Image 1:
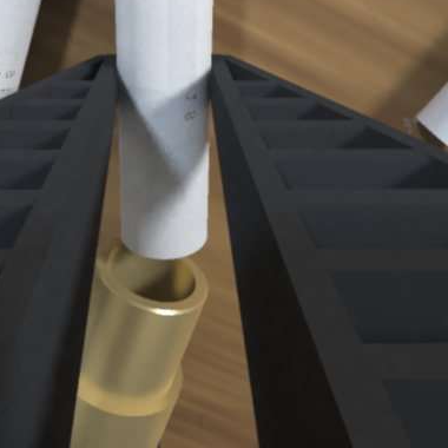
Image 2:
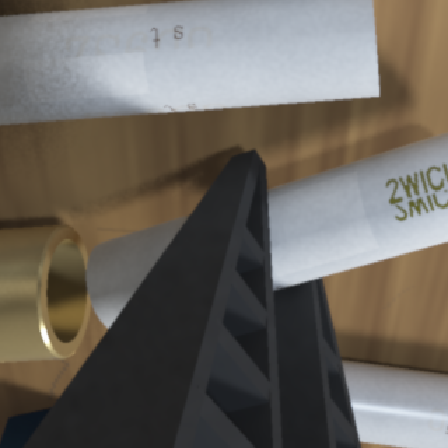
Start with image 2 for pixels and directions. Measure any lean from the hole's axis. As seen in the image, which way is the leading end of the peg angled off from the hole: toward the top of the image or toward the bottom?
bottom
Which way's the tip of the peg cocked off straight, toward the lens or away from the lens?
Away
